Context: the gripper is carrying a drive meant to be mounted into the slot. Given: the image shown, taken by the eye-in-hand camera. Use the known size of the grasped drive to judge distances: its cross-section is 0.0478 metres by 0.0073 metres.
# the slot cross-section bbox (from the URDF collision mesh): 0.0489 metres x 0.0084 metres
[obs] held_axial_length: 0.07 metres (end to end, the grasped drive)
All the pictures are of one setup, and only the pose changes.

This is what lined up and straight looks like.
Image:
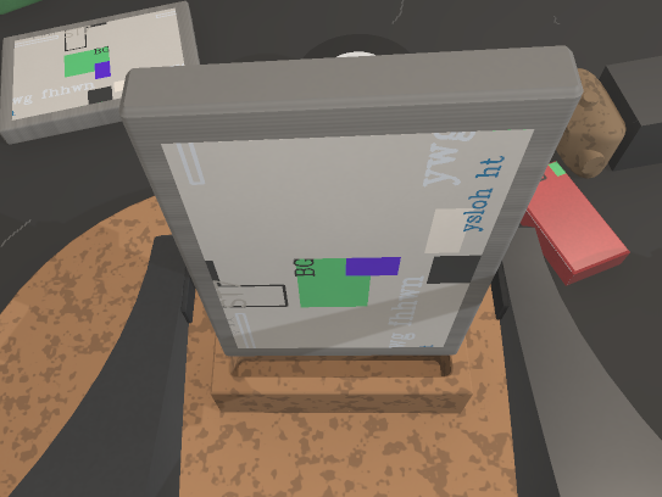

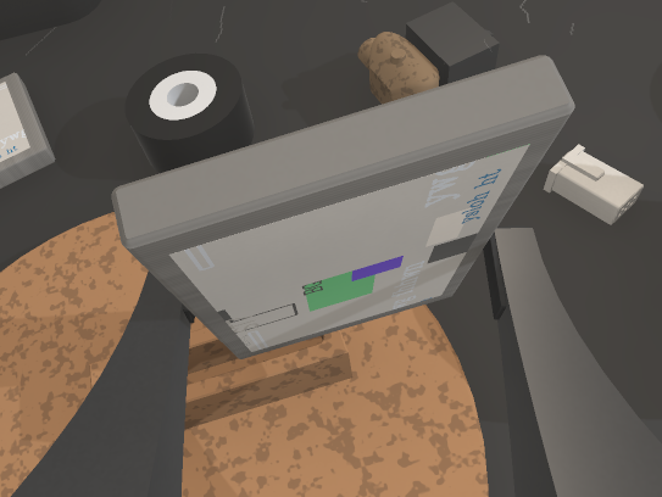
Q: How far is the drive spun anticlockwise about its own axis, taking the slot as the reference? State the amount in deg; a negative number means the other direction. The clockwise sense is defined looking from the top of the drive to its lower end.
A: -0.7

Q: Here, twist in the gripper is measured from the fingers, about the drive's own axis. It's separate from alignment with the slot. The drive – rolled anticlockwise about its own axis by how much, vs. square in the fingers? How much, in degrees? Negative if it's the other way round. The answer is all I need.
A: +16.3

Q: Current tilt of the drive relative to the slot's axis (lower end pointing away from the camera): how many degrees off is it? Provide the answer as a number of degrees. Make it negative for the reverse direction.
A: +14.4

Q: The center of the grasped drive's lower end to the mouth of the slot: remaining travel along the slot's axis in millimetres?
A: 3 mm

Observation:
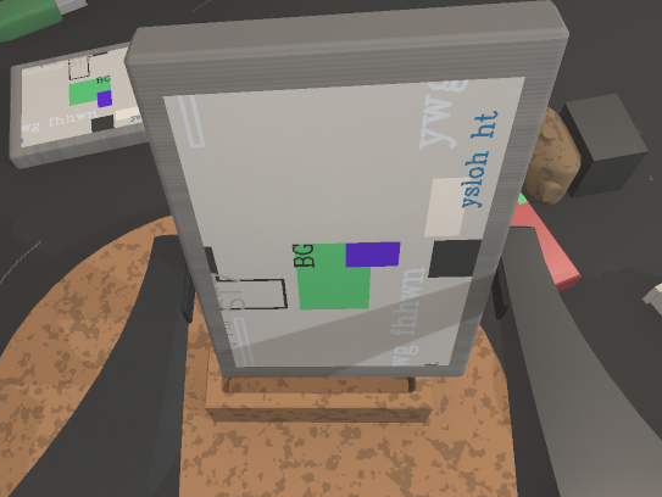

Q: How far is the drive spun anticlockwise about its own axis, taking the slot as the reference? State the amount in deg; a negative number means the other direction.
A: 0.0

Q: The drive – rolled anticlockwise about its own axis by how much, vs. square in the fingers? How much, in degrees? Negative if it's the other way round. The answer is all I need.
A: 0.0

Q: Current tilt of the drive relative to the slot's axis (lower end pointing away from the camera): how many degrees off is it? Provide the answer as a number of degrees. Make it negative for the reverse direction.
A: -12.0

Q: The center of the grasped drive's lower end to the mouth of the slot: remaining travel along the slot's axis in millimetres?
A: 31 mm

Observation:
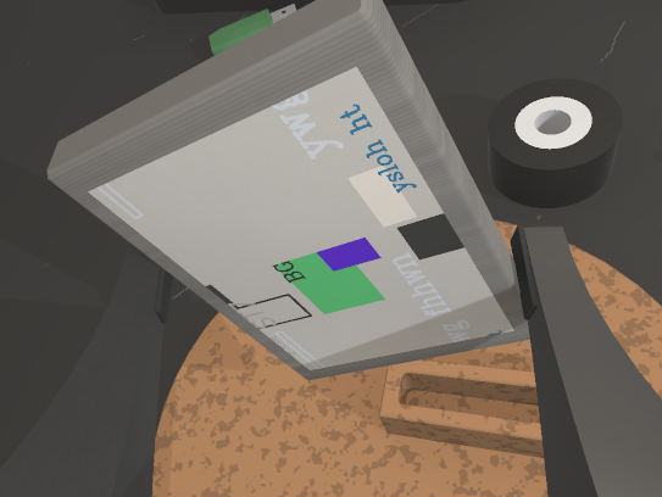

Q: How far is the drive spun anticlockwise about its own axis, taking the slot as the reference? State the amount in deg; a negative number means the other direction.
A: +11.1

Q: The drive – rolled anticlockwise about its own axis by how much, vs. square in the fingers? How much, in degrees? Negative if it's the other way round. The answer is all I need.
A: -3.1

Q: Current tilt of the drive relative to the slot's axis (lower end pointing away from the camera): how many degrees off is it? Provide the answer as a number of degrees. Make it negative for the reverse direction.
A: -3.5

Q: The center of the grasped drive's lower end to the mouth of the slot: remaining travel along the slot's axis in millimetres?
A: 34 mm

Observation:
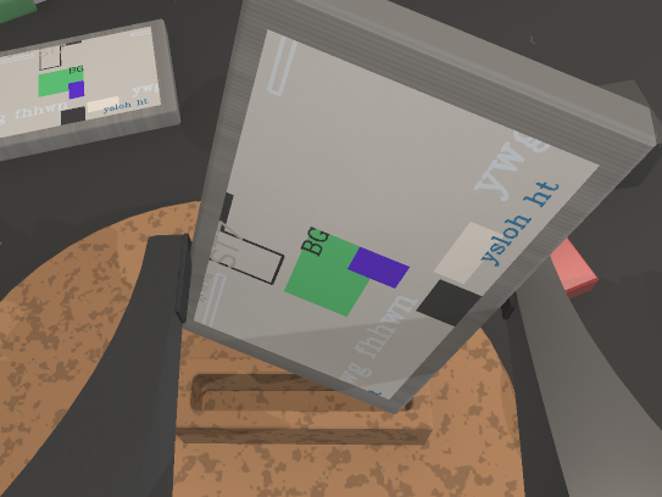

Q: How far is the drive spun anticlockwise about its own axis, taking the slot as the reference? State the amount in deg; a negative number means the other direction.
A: -16.2

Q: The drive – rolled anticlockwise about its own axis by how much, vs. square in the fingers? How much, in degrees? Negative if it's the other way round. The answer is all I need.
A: -14.6

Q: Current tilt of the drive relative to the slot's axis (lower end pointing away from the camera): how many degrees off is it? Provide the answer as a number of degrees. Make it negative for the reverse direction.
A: -6.1

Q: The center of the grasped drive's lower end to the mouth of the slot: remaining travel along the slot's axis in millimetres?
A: 15 mm

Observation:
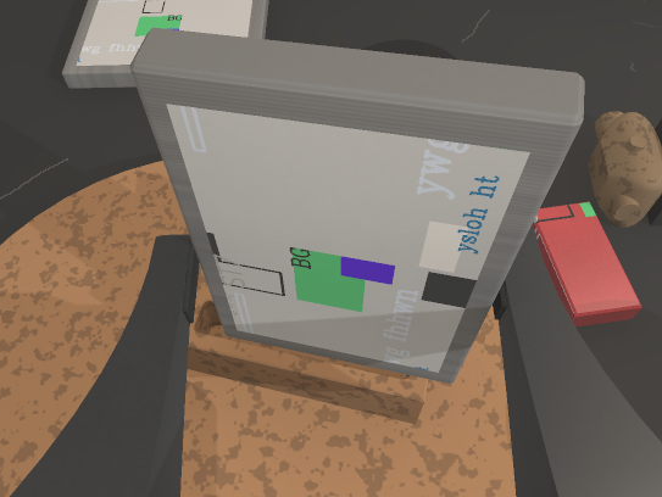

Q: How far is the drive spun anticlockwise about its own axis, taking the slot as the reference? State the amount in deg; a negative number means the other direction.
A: +0.7

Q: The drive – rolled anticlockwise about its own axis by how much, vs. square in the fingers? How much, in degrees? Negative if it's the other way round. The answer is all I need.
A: -13.2

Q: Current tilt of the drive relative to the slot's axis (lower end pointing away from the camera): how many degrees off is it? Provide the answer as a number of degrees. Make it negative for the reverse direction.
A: +1.0

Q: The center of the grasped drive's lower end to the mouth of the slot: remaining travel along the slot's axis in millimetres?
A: 6 mm

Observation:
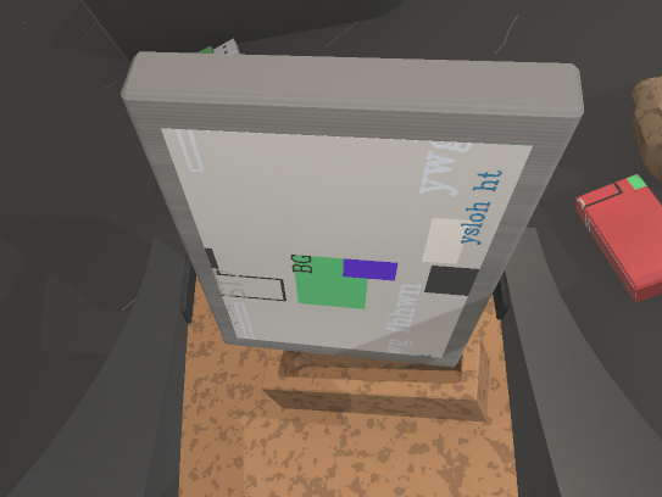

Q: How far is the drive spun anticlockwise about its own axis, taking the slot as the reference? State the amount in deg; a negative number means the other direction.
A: +4.0

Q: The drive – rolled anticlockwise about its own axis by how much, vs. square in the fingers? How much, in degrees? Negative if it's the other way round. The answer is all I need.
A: -6.5

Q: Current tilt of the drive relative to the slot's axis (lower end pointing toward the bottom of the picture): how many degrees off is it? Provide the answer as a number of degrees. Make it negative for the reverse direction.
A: -6.4

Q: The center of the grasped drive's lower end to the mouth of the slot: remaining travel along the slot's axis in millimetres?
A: 30 mm

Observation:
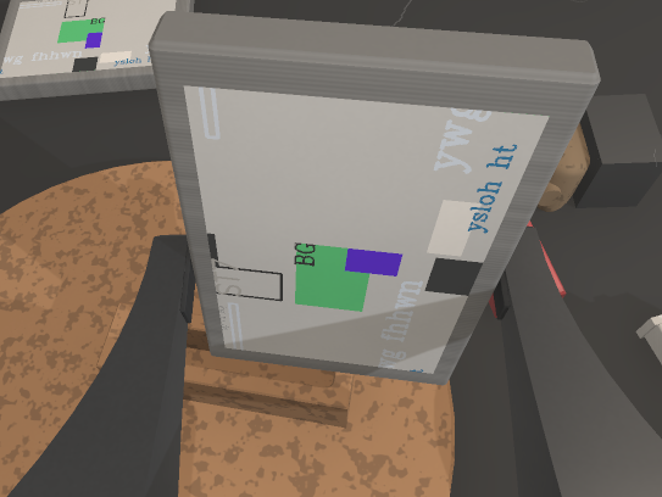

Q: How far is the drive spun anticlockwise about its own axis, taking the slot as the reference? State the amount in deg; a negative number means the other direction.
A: +3.5

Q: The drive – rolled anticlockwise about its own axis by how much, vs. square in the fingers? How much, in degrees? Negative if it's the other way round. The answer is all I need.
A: -6.1

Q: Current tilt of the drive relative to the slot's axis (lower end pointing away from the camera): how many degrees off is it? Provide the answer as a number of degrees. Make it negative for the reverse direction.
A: -5.8

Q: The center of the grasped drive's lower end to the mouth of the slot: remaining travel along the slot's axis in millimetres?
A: 7 mm
